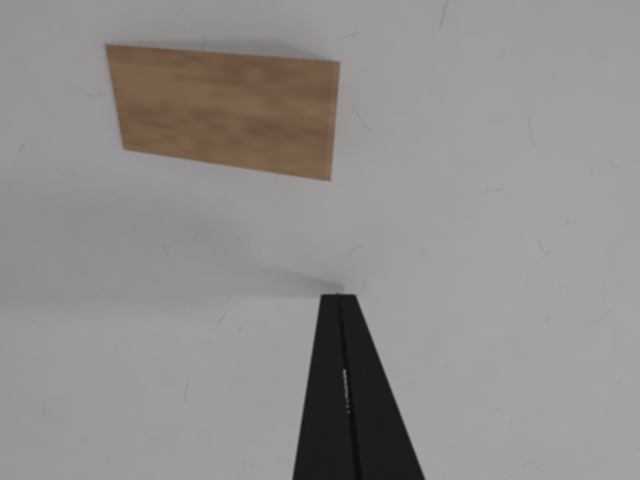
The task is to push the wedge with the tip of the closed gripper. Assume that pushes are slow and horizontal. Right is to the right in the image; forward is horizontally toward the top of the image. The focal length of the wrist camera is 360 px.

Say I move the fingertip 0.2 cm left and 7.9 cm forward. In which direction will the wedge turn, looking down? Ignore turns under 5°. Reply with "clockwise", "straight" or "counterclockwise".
counterclockwise

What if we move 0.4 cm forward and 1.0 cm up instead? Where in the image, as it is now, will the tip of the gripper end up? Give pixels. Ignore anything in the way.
[339, 306]

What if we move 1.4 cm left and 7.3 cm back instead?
[309, 409]
